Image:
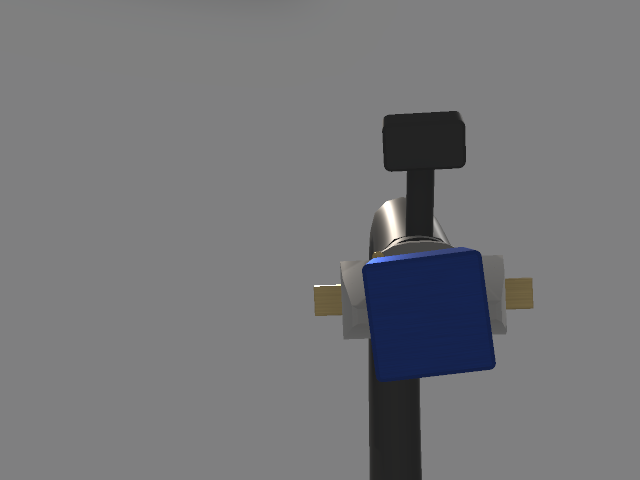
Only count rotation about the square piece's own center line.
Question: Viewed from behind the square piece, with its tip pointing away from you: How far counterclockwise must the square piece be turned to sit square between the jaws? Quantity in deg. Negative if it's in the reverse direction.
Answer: 5
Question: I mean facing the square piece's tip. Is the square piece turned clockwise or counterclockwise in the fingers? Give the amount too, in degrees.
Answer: 5° counterclockwise
